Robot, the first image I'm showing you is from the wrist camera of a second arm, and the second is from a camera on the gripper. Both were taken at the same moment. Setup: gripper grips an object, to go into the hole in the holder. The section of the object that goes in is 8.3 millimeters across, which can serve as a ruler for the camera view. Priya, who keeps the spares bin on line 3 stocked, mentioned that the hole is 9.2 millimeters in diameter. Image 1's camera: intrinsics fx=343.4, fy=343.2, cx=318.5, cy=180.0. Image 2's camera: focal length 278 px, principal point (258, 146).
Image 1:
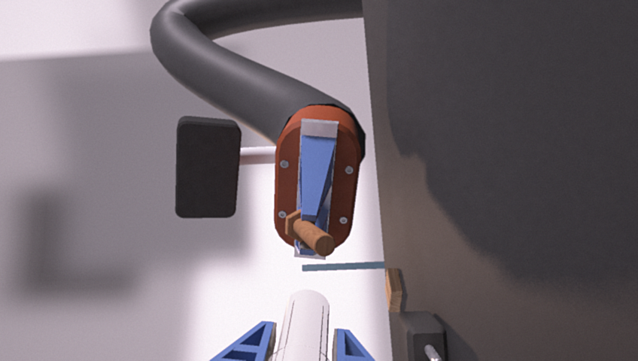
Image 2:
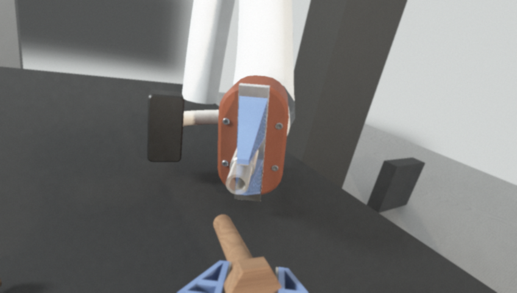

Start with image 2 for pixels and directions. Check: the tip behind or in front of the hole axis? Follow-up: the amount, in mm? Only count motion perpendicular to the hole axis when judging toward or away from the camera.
4.1 mm behind
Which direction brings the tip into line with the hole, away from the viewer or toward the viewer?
toward
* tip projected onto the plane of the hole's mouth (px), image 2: (232, 189)
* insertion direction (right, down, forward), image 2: [0.08, -0.37, 0.92]
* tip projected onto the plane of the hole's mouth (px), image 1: (321, 301)
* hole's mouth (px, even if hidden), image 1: (307, 306)
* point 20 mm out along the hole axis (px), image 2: (230, 205)
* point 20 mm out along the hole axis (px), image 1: (313, 265)
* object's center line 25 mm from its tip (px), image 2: (234, 247)
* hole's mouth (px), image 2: (237, 184)
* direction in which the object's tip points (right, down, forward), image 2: [-0.31, -0.12, 0.94]
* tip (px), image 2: (222, 222)
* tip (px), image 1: (325, 245)
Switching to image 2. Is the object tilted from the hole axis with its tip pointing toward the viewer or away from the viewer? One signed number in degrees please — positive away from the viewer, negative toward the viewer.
21
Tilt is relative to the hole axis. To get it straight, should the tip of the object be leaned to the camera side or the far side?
Lean it 21° to the camera side.
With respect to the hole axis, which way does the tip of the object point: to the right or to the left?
left
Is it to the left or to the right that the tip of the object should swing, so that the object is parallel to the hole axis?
right
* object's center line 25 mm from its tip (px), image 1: (310, 234)
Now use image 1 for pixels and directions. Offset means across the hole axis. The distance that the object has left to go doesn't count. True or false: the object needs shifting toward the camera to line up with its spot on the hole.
False
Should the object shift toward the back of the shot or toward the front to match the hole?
Toward the back
